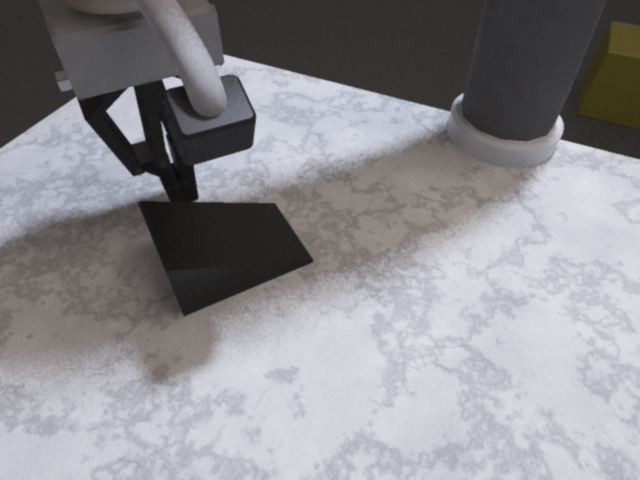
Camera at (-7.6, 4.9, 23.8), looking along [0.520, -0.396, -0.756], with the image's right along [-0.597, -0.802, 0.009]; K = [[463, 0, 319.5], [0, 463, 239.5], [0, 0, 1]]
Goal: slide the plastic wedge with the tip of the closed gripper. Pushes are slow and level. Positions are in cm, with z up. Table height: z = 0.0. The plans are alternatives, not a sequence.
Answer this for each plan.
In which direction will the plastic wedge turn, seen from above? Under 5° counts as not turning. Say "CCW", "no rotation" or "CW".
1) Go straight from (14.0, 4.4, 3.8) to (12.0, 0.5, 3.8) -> no rotation
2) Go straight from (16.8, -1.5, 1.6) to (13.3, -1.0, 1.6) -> no rotation
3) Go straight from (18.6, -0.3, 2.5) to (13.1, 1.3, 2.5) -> CCW
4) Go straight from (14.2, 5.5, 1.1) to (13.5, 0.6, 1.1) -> CW
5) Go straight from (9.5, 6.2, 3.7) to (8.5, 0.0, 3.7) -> CCW
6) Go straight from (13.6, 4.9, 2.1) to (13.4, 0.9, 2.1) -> CW
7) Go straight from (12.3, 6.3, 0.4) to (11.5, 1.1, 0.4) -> no rotation
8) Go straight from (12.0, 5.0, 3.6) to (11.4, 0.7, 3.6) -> no rotation
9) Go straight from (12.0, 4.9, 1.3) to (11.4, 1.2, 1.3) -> no rotation
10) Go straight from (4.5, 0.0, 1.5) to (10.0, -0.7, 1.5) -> no rotation
